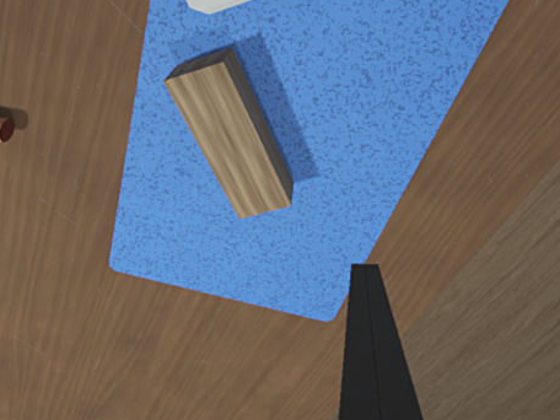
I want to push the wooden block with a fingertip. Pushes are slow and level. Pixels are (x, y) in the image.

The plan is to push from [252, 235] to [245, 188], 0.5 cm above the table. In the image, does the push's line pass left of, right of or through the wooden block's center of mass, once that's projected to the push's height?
Through it

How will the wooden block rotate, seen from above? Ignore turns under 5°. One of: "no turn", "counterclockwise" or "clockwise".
no turn
